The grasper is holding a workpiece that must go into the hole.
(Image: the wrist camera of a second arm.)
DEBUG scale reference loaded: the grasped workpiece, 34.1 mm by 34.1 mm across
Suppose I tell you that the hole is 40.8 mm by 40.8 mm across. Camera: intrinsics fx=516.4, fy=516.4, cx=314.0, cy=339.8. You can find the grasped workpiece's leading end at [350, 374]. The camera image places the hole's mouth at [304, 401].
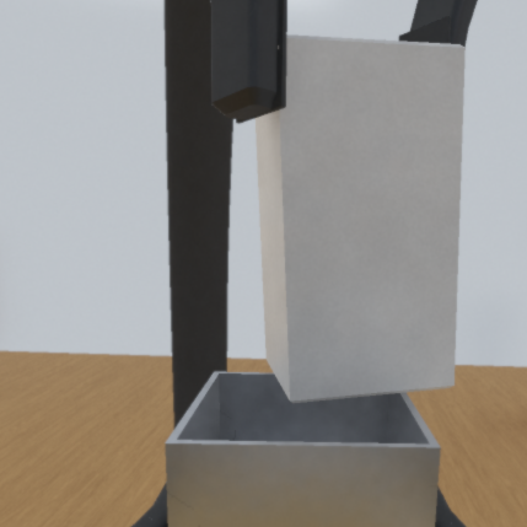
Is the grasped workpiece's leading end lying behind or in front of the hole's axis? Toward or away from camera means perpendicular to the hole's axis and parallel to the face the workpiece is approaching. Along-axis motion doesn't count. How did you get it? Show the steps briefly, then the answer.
Tip at [350, 374], hole at [304, 401]
Gap along the axis ≈ 1.7 mm
Pushed straight in, it lands at [349, 381]
Its miss has a component of 22.2 px away from the viewer
Scale that way ≈ 1.36 px/mm
Offset = 22.2 / 1.36 = 16.3 mm
Final answer: Behind

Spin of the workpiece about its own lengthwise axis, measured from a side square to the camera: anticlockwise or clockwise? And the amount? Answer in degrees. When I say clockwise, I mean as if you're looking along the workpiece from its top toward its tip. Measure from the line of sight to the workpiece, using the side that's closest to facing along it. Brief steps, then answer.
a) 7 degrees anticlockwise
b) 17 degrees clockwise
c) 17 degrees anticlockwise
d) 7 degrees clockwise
Across its tip, its midline runs from [279, 380] to [416, 368]
Square to the camera, that would run from [279, 374] to [422, 373]
So it's rolled about 17° anticlockwise
Final answer: c

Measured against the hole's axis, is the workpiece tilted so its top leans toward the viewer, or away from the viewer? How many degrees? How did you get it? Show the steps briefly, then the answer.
If it were straight, the workpiece would be seen about 75° from end-on
It's seen about 74° from end-on
Its top leans 75 - 74 = 1° toward the viewer, so its tip points away from the viewer
Final answer: 1 degree toward

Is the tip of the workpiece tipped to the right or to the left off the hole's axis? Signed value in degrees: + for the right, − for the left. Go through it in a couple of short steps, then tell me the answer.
Tip at [350, 374]
50 mm back along its center line: [347, 143]
If it were straight, that would be at [358, 144]
The difference has a component of 11.3 px to the left
At about 4.77 px/mm, that's 11.3 / 4.77 = 2.4 mm
Its top leans asin(2.4 / 50) = 3° that way, so its tip points to the right
Final answer: 3

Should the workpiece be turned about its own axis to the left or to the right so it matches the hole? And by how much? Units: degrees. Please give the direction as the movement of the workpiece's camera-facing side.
12 degrees left

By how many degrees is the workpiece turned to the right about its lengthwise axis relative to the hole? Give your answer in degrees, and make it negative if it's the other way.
12

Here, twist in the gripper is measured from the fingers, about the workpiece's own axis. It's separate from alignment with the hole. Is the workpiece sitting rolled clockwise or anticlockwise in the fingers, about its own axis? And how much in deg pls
29 degrees clockwise
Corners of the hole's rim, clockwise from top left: [219, 373], [390, 376], [429, 444], [176, 439]
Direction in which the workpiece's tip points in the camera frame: [0.02, 0.98, 0.21]
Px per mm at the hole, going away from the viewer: 1.6
